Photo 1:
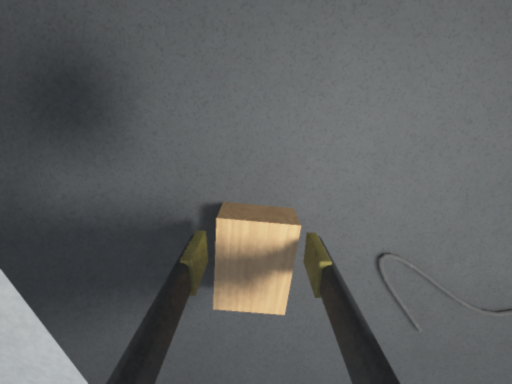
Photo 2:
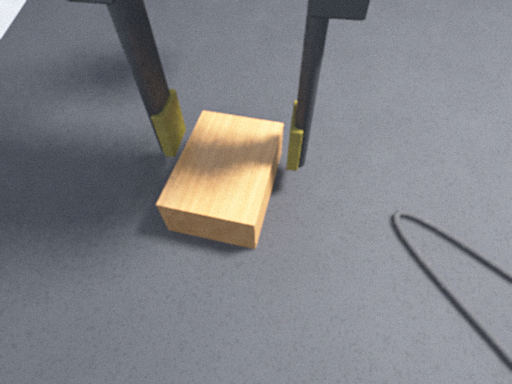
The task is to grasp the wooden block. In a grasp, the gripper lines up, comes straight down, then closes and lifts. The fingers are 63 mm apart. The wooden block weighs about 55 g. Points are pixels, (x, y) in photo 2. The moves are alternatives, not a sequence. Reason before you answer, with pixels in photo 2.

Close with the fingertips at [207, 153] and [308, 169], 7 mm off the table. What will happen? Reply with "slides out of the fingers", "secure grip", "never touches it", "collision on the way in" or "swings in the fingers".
Way in: a finger hits the wooden block at [207, 119].
Answer: collision on the way in

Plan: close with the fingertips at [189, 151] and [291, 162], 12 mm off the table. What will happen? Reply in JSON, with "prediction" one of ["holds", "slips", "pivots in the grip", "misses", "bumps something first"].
Way in: clear.
The fingers overlap it by 14 mm from their tips.
Width at the pads: 51 mm
Once gripped, the pads press on it about 5° from head-on.
Weight: about 55 g
Center of mass: [227, 175], 16 mm horizontally from the middle of where it's gripped
The pads can hold that.
Answer: {"prediction": "holds"}

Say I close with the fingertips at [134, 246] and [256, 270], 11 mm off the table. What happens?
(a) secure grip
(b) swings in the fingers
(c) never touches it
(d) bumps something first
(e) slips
Way in: clear.
Between the pads: nothing. They close 6 mm to the side of it.
Answer: c

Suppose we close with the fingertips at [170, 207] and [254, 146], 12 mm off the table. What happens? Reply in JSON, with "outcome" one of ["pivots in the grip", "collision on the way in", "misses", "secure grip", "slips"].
Way in: a finger hits the wooden block at [268, 139].
Answer: {"outcome": "collision on the way in"}

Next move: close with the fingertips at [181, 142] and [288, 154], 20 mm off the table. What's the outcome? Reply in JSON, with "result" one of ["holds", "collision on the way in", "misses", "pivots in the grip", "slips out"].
Way in: clear.
The fingers overlap it by 6 mm from their tips.
Width at the pads: 51 mm
Once gripped, the pads press on it about 5° from head-on.
Weight: about 55 g
Center of mass: [227, 175], 14 mm horizontally from the middle of where it's gripped
The pads can hold that.
Answer: {"result": "holds"}

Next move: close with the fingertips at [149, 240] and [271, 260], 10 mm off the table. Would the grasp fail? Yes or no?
Way in: clear.
The fingers overlap it by 16 mm from their tips.
They only catch its edge, so the first finger pushes it aside.
Answer: Yes
